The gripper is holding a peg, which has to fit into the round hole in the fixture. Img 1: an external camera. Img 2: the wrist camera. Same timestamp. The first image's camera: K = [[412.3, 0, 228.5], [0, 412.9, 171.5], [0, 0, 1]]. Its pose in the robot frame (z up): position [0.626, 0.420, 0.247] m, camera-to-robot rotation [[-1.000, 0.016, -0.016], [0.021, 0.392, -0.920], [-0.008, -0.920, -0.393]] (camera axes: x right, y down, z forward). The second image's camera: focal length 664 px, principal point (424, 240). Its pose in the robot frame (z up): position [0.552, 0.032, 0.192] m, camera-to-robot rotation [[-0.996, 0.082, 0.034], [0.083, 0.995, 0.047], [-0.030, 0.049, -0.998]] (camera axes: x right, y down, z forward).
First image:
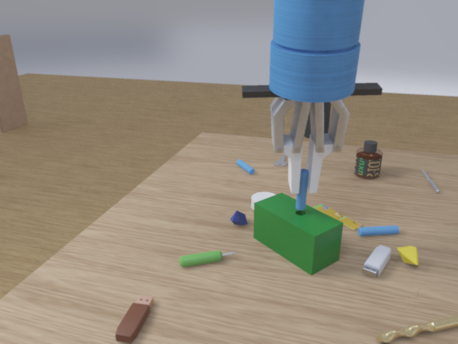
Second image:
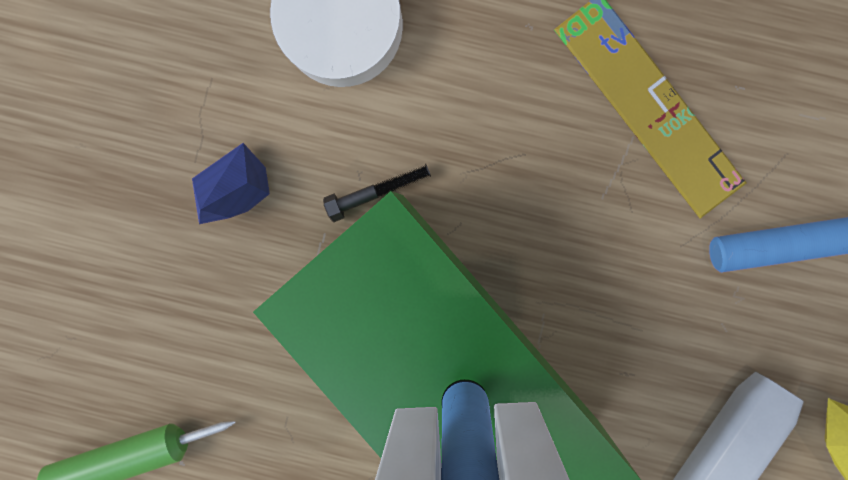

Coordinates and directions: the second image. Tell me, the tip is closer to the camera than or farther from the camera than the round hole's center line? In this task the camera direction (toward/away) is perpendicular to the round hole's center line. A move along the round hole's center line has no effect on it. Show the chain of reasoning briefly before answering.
The second image: tip at (465, 402), round hole at (465, 402)
The first image: tip at (300, 207), round hole at (300, 212)
Let g be the gap along the axis, d the offset away from the second image's camera, and s the offset to the right in the second image
s ≈ 0.1 mm
In the second image it looks -0.1 mm out along the axis: 0.29 g + 0.96 d = -0.1
In the first image it looks 4.7 mm out along the axis: 0.88 g - 0.46 d + 0.11 s = 4.7
Solving: g = 4.6 mm, d = -1.5 mm
Final answer: closer
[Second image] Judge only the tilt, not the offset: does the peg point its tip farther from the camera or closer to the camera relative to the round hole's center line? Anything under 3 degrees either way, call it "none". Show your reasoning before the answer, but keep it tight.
If it were straight, the peg would be seen about 17° from end-on
It's seen about 25° from end-on
Its rear end leans 25 - 17 = 8° farther from the camera, so its tip points closer to the camera
Final answer: closer
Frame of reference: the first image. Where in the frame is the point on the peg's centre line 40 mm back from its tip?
(303, 172)
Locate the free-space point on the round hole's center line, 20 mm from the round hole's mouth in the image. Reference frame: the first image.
(301, 194)
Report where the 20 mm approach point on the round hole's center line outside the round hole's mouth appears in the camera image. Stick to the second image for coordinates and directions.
(468, 435)
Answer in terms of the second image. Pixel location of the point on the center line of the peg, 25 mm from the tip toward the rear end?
(469, 468)
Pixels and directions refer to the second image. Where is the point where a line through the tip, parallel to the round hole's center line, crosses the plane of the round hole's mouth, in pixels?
(464, 395)
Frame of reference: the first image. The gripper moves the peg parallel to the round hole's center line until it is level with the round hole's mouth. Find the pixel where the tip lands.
(300, 212)
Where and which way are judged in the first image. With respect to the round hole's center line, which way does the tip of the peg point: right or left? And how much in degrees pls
left, 1 degree
